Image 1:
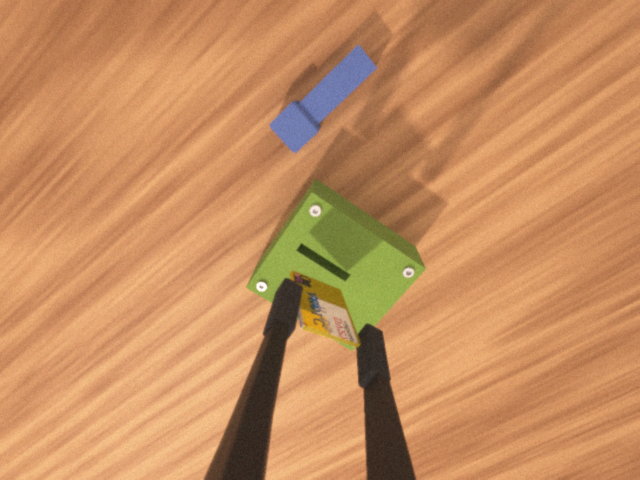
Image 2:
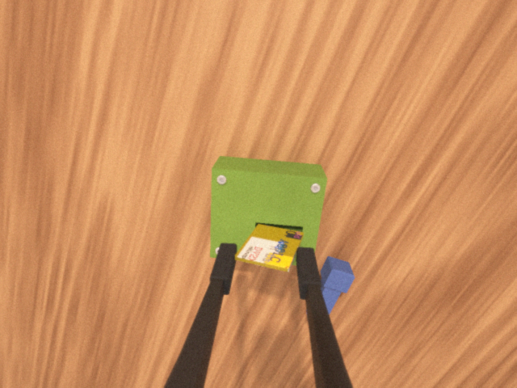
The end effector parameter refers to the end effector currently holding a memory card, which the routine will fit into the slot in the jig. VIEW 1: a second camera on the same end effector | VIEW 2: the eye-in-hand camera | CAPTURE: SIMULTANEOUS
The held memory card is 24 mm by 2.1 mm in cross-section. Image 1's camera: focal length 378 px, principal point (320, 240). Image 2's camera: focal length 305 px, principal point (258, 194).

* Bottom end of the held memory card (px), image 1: (315, 281)
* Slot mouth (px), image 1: (323, 262)
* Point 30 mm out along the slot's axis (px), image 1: (320, 298)
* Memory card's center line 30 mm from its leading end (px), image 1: (330, 332)
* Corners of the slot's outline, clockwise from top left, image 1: (301, 243), (350, 274), (345, 281), (296, 250)
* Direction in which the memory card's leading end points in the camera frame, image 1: [-0.18, -0.50, 0.85]
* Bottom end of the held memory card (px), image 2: (280, 229)
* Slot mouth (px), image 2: (278, 227)
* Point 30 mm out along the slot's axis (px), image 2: (279, 259)
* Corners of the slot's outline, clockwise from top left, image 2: (255, 222), (303, 226), (302, 233), (255, 229)
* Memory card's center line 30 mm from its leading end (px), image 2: (262, 261)
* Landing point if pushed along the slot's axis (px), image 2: (280, 220)
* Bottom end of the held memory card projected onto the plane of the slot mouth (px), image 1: (317, 270)
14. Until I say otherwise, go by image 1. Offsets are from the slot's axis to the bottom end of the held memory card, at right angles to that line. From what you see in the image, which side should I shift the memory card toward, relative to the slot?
The right
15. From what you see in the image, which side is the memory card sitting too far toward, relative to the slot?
The left
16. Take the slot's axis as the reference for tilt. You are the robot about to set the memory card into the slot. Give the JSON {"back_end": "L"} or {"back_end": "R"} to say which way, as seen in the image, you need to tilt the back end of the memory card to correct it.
{"back_end": "L"}
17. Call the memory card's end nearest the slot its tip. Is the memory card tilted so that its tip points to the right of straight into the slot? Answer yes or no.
no
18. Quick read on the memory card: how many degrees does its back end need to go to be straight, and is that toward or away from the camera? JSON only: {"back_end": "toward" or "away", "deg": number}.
{"back_end": "toward", "deg": 7}
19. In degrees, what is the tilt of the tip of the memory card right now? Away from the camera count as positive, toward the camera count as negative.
-7°
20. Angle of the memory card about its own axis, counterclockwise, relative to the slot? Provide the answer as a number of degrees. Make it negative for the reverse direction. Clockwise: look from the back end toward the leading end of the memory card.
3
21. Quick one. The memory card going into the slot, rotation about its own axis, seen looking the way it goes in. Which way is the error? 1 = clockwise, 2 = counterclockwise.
2
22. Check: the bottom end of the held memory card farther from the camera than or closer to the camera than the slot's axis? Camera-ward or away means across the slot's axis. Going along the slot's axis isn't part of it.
Farther
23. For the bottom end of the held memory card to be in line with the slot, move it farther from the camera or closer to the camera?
Closer
